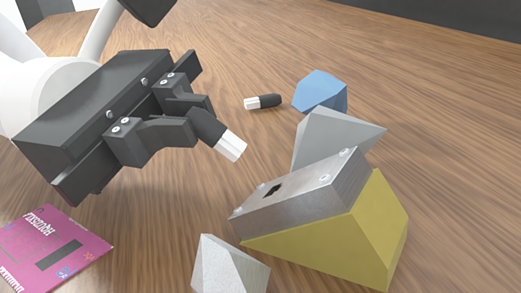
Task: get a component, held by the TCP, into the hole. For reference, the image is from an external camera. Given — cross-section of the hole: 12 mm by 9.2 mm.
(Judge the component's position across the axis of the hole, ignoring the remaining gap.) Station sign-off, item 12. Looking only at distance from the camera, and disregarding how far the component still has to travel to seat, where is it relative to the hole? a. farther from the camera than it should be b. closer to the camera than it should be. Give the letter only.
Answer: a

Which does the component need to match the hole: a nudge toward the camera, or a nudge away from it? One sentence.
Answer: It needs a nudge toward the camera.
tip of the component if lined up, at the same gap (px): [246, 151]
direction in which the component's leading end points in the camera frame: [0.79, 0.60, 0.12]
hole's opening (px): [272, 190]
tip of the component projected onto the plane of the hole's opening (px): [266, 191]
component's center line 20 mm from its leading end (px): [213, 132]
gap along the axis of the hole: 27.0 mm
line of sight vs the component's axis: 84.8°

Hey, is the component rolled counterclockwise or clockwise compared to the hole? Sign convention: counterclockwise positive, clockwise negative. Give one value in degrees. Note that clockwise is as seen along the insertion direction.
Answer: -6.5

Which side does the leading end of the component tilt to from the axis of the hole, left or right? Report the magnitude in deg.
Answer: 18.7° right

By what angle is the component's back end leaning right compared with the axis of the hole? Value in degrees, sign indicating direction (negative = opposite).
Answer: -18.7
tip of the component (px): [240, 153]
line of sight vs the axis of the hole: 76.0°
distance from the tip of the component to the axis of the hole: 8.4 mm
